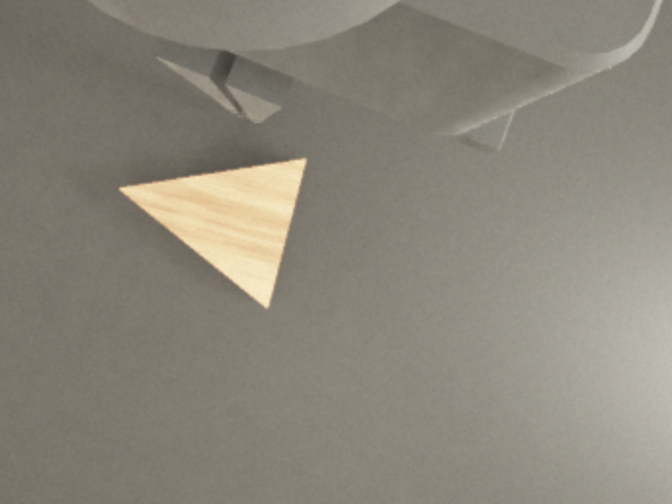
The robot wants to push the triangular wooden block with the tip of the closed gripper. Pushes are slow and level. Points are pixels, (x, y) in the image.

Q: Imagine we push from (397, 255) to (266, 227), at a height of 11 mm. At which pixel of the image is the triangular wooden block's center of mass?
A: (231, 218)

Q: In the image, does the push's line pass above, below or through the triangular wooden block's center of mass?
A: Through it

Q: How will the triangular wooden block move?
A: It slides along with almost no turn.
